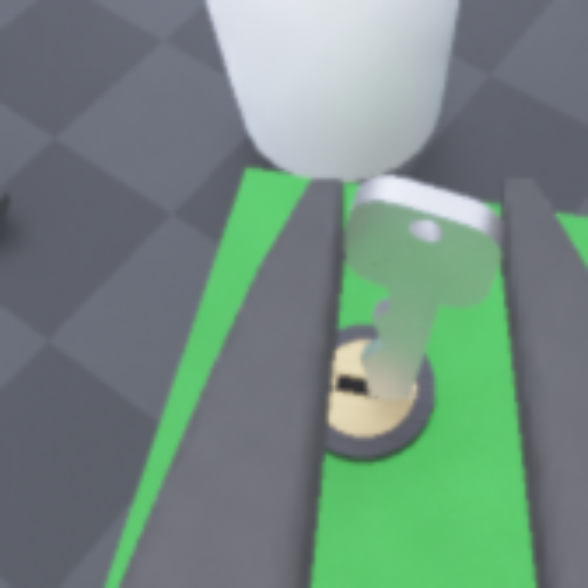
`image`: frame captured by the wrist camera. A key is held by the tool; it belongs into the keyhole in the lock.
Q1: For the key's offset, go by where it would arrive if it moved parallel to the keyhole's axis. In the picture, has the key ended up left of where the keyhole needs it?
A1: No
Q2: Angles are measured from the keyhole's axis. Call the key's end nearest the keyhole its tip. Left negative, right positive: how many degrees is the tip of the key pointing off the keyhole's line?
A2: -9°
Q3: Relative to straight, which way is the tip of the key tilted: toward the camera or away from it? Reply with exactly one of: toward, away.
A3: away
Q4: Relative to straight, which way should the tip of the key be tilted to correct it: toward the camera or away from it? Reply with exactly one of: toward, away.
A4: toward
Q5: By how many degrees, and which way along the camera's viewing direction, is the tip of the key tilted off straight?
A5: 2° away from the camera
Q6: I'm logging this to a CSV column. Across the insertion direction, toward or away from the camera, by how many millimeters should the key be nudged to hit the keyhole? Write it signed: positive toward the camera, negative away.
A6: -1.2
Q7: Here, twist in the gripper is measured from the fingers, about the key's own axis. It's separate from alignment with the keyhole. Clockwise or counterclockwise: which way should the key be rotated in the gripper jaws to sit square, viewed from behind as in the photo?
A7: Counterclockwise
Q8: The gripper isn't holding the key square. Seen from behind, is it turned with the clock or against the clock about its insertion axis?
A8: It's turned with the clock.
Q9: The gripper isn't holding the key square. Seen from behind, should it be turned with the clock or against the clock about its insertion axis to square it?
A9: It should be turned against the clock.
